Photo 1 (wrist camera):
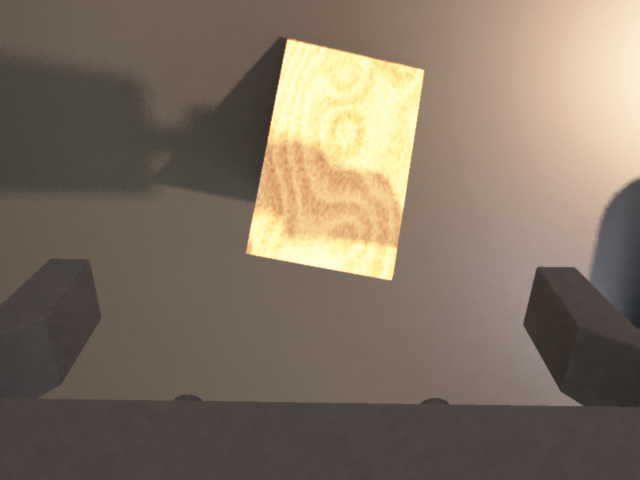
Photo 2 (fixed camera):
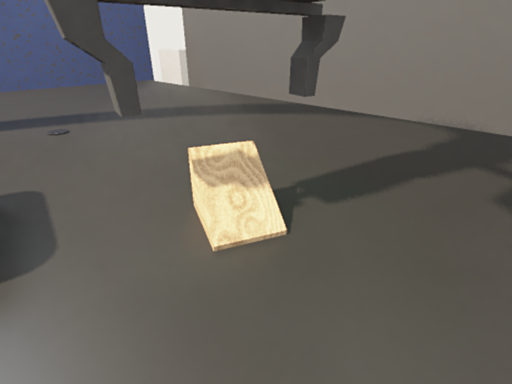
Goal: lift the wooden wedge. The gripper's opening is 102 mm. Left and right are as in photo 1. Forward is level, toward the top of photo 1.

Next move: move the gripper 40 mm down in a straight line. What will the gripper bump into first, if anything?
Nothing
